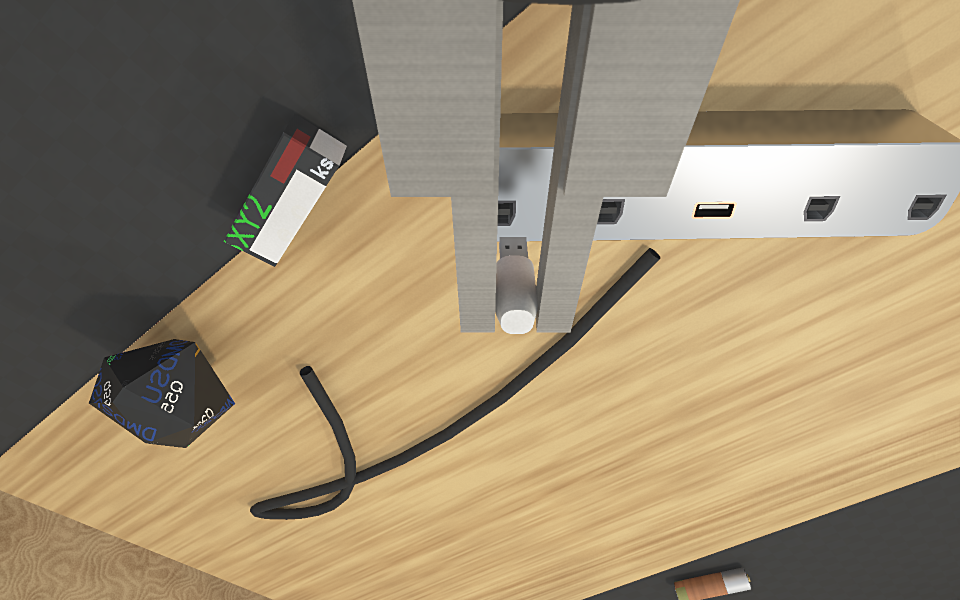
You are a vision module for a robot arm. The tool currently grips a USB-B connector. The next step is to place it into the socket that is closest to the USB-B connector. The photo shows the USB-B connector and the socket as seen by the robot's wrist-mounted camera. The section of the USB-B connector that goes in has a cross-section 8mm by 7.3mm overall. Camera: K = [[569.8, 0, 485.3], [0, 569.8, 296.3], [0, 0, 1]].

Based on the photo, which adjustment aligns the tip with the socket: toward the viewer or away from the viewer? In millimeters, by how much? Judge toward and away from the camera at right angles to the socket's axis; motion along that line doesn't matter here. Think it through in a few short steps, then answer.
Tip at (512, 246), socket at (500, 213)
Gap along the axis ≈ 18.9 mm
Pushed straight in, it lands at (508, 213)
Its miss has a component of 1.4 px away from the viewer
Scale that way ≈ 2.65 px/mm
Offset = 1.4 / 2.65 = 0.5 mm
Answer: 0.5 mm toward

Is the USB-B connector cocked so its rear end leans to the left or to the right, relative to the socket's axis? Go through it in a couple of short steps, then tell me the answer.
Tip at (512, 246)
30 mm back along its center line: (516, 311)
If it were straight, that would be at (519, 311)
The difference has a component of 3.1 px to the left
At about 3.85 px/mm, that's 3.1 / 3.85 = 0.8 mm
Its rear end leans asin(0.8 / 30) = 2° that way, so its tip points to the right
Answer: left

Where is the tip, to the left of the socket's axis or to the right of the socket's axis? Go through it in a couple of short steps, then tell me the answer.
Tip at (512, 246), socket at (500, 213)
Gap along the axis ≈ 18.9 mm
Pushed straight in, it lands at (508, 213)
Its miss has a component of 8.5 px to the right
Scale that way ≈ 3.06 px/mm
Offset = 8.5 / 3.06 = 2.8 mm
Answer: right

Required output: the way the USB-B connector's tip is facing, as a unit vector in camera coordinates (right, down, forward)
[0.00, -0.63, 0.77]

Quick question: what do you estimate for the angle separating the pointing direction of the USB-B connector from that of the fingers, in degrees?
73

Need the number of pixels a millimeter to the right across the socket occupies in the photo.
3.1
